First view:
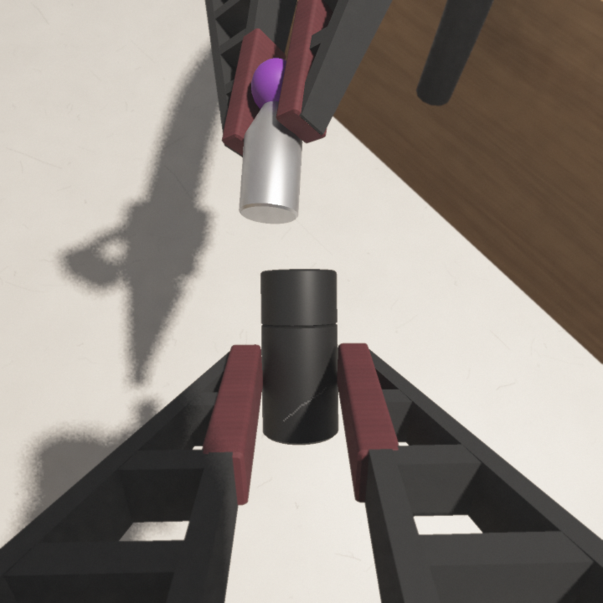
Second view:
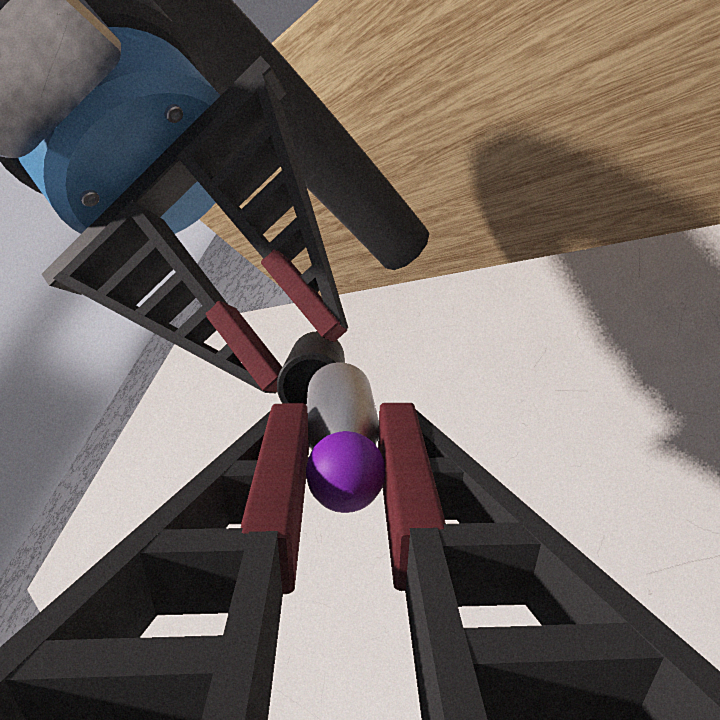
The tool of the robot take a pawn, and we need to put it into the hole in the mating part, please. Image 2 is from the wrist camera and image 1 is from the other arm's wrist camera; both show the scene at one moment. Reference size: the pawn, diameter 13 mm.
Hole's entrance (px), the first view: [298, 271]
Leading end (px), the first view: [268, 215]
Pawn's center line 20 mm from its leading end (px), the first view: [274, 129]
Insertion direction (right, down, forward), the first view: [0.01, 1.00, 0.01]
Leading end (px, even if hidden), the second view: [339, 391]
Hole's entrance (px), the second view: [311, 387]
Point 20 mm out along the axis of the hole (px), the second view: [306, 414]
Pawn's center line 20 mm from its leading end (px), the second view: [343, 438]
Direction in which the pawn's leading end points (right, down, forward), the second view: [-0.08, -0.33, 0.94]
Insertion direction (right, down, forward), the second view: [-0.05, -0.20, 0.98]
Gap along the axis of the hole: 12 mm
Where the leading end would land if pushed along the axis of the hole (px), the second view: [339, 376]
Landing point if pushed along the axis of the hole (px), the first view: [269, 272]

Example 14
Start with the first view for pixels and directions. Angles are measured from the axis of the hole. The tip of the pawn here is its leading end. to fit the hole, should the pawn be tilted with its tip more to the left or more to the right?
right

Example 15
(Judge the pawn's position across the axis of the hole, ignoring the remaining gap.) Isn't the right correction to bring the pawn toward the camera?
Yes

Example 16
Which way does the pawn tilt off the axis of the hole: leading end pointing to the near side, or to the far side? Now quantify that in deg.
6 degrees to the near side

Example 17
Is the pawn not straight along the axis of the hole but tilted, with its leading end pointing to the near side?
Yes

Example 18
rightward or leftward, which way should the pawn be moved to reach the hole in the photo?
rightward

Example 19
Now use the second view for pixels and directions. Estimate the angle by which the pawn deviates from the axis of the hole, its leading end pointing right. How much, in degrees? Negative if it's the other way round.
-2

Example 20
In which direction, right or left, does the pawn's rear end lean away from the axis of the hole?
Right
